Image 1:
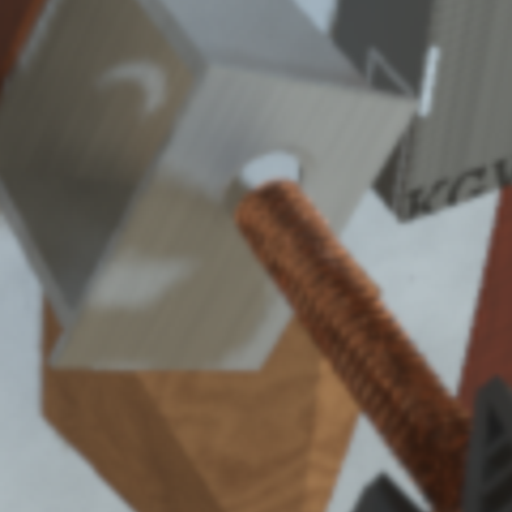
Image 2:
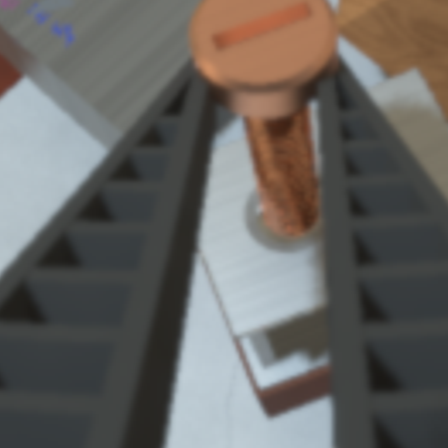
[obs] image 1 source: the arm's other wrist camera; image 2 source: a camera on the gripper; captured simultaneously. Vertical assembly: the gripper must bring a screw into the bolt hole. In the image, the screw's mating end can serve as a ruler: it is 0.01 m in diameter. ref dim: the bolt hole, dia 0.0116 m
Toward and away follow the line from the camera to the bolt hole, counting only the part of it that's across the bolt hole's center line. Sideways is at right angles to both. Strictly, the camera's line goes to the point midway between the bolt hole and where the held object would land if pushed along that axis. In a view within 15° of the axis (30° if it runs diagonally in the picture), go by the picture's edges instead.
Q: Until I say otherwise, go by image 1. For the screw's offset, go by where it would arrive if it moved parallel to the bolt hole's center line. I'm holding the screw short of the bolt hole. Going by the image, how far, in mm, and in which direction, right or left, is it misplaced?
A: 1.0 mm, left
